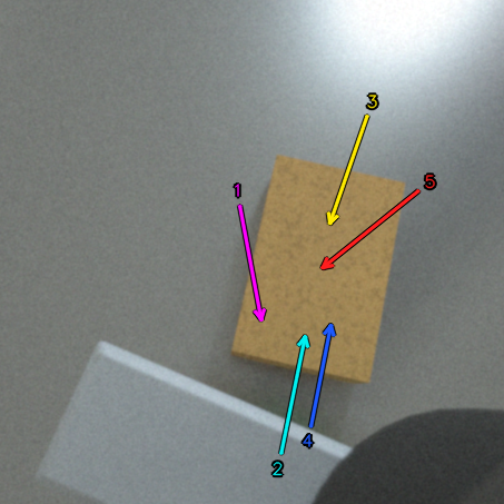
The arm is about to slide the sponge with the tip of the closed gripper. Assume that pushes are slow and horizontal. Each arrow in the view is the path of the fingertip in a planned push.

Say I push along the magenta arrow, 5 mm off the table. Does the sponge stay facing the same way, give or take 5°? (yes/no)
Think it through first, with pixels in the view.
The push goes from (239, 206) to (261, 319).
In the view, it goes mostly down.
The center of mass is at (316, 270). Projected to the push's height, it's at (313, 274).
The push's line passes left of the center of mass.
Pushing down, left of the center of mass, turns it counterclockwise.
Answer: no
